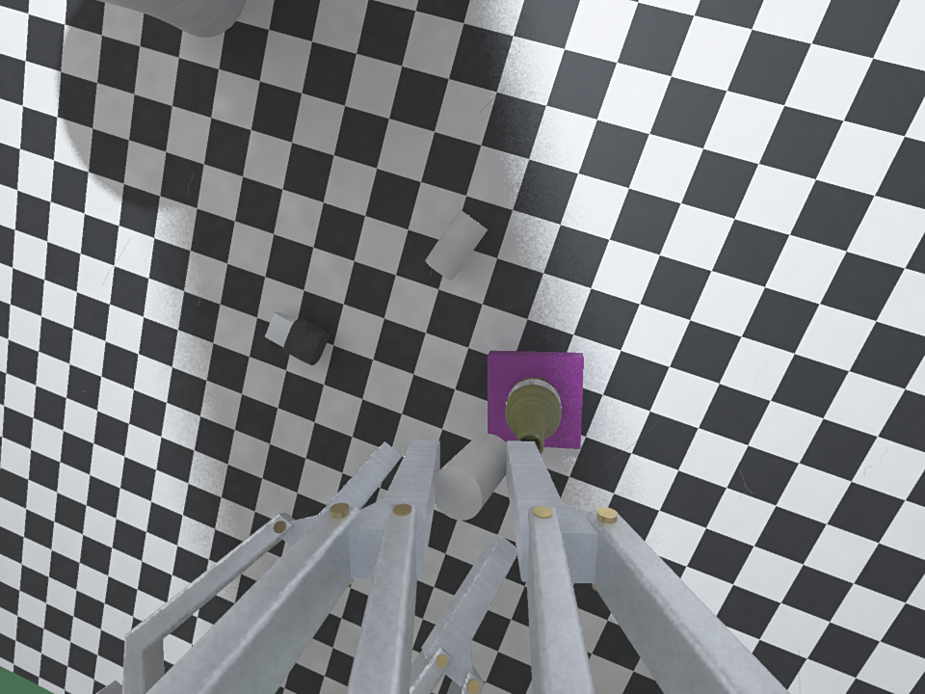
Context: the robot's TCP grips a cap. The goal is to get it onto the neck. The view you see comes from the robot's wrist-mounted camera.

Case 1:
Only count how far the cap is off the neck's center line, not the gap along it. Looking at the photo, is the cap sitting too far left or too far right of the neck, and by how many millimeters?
Too far left, 13.7 mm

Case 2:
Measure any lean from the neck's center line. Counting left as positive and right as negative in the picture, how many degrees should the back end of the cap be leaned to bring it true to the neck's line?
-13°

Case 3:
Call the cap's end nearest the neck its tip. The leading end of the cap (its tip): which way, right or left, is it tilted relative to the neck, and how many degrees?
Right, 13°

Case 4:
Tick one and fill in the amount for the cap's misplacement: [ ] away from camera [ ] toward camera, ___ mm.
Away from camera, 2.3 mm

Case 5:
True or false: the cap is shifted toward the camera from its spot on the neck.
False
